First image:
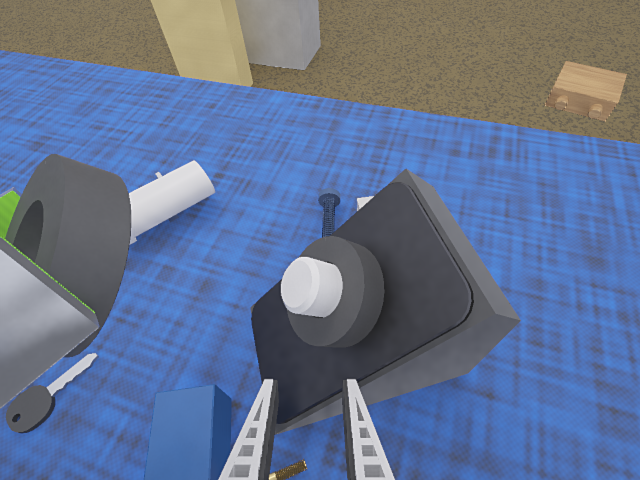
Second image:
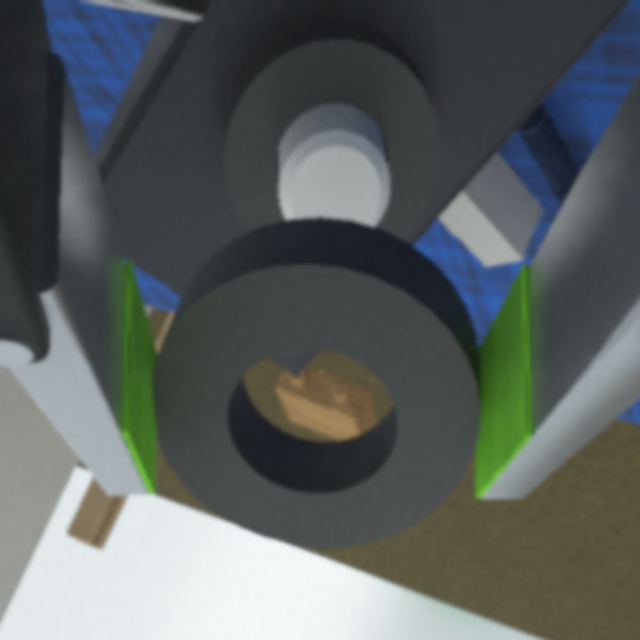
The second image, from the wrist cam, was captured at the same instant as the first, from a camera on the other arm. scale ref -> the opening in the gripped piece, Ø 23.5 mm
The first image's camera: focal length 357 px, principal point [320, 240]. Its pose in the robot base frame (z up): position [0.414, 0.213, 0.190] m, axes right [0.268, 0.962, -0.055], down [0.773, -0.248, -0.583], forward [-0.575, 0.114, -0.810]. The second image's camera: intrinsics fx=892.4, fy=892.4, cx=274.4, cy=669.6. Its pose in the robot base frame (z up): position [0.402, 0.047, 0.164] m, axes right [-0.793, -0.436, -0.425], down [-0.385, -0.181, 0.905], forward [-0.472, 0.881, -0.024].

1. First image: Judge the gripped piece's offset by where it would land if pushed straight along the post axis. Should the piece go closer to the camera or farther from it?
Farther

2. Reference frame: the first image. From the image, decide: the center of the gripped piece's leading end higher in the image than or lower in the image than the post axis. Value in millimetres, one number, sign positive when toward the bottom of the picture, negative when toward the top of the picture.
5.3

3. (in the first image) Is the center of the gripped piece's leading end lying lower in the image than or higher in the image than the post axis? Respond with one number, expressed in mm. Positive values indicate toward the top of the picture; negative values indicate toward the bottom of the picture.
-5.3

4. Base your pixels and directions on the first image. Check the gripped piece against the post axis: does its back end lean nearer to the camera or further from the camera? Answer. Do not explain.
Nearer

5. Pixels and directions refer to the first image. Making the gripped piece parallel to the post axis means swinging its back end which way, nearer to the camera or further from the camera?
Further

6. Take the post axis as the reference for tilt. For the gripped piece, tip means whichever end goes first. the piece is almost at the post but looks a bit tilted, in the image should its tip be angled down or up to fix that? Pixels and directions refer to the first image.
its tip should be angled down.

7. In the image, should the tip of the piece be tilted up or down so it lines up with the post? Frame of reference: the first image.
down

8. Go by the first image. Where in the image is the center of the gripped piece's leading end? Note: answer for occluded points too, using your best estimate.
[87, 260]

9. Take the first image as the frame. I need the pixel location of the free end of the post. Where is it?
[295, 283]

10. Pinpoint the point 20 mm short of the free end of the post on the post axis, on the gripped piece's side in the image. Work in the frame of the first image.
[252, 274]

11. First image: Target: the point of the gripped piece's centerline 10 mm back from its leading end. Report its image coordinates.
[37, 253]

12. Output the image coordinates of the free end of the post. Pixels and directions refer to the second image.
[334, 195]

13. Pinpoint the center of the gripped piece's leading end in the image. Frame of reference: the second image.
[321, 374]

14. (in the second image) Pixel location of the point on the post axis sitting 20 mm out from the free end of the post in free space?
[339, 242]

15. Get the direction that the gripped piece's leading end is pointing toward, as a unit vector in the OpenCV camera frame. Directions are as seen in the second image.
[0.14, -0.77, 0.62]

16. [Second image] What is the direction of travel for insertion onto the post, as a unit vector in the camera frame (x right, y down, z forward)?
[0.00, -0.77, 0.63]

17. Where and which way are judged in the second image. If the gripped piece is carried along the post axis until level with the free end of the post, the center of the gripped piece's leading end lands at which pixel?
[308, 173]

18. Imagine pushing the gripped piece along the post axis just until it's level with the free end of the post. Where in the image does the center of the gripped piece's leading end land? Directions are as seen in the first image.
[299, 298]
